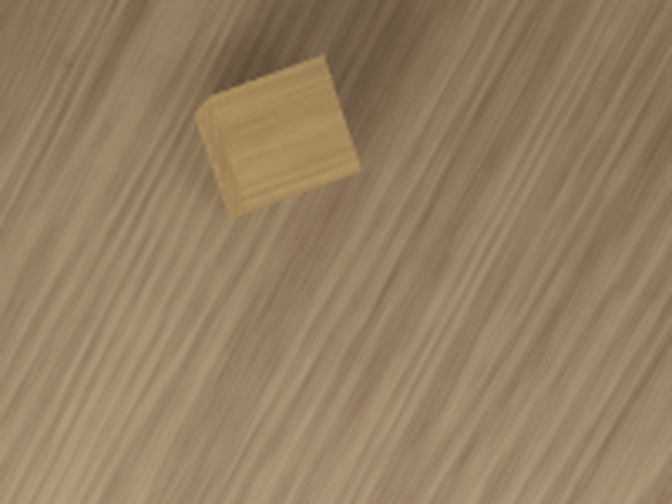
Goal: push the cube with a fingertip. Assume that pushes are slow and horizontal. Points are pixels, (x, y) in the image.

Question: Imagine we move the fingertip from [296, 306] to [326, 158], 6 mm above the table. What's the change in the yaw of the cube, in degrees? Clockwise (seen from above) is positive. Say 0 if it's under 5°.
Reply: -34
